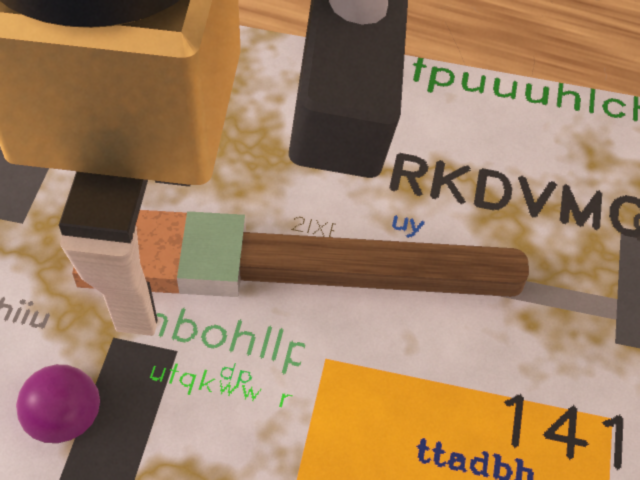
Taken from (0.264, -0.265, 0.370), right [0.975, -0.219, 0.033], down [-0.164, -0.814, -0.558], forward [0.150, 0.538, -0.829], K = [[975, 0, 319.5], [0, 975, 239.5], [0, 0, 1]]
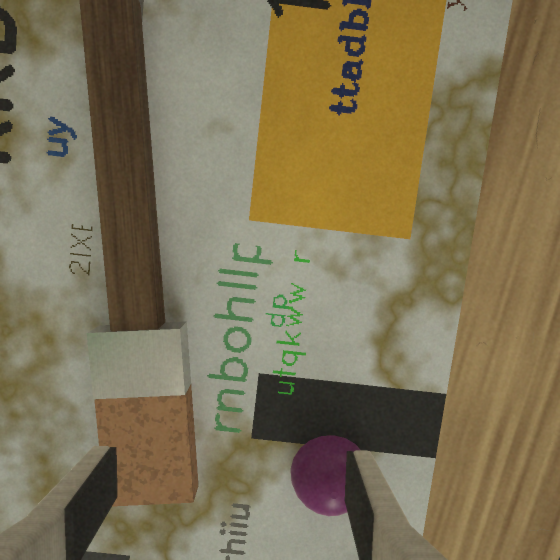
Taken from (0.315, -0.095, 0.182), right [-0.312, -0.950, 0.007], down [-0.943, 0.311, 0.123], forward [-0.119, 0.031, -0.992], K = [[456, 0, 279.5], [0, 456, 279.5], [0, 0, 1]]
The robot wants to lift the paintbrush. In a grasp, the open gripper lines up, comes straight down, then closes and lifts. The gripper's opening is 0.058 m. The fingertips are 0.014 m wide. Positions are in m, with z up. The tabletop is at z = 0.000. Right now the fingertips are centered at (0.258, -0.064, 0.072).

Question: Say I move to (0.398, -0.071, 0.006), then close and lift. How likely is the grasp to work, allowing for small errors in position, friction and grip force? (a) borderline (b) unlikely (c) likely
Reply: c

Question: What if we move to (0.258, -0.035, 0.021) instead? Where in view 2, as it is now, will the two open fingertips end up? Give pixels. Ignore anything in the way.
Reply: (90, 420) and (247, 423)

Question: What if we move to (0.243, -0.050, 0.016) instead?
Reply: (147, 439) and (298, 442)
